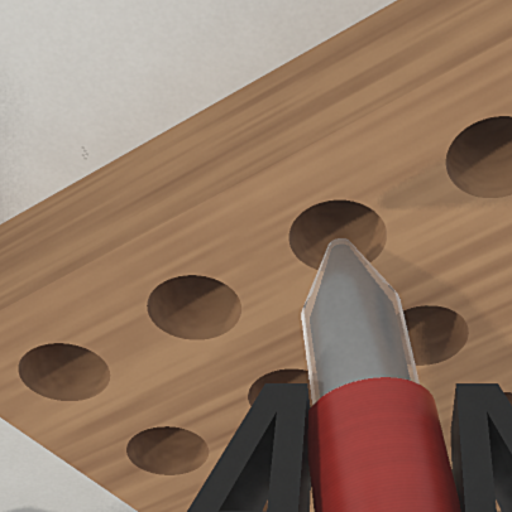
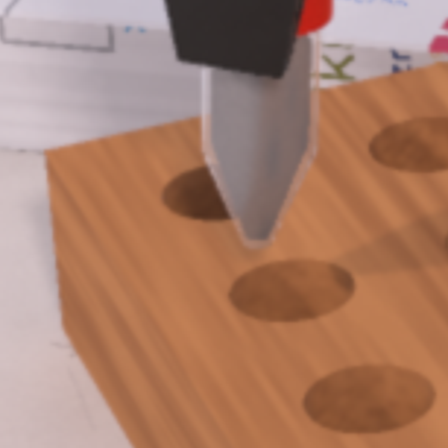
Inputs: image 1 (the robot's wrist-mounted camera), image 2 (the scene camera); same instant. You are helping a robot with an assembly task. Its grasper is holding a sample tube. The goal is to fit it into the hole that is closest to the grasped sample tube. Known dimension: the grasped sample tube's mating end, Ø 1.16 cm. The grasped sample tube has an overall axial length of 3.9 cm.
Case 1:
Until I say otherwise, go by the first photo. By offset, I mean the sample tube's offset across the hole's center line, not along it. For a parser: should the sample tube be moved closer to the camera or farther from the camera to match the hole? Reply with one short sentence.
It should be moved farther from the camera.

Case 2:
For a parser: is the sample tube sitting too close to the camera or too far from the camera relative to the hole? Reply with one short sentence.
It is too close to the camera.

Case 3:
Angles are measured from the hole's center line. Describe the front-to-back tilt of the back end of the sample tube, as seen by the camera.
Leaning away from the camera

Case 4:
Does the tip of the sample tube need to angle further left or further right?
Further right

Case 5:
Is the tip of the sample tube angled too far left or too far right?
Too far left

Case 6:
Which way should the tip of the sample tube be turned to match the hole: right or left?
Right
